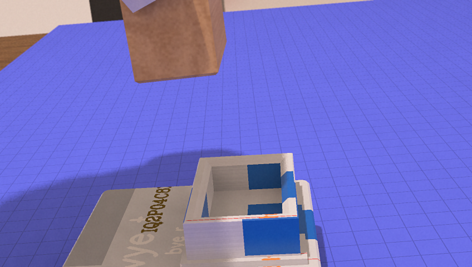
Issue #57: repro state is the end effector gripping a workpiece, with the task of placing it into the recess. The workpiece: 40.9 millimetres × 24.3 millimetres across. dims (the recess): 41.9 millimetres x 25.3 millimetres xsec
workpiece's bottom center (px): (185, 62)
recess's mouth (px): (243, 183)
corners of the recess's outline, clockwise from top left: (210, 161), (279, 158), (282, 210), (199, 214)
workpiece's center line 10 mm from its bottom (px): (180, 31)
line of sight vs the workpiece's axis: 77°
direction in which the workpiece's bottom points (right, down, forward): [0.13, 0.93, 0.34]
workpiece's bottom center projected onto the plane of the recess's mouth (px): (198, 186)
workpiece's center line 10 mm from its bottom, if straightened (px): (181, 31)
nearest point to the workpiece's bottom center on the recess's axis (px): (233, 59)
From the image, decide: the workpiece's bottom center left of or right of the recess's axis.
left
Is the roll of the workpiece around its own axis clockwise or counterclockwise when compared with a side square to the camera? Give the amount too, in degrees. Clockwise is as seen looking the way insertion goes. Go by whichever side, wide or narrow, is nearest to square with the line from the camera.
9° clockwise
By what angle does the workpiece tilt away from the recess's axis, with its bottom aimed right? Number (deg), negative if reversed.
3
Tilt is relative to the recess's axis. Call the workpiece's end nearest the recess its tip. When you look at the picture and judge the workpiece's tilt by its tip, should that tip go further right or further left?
The tip should go further left.
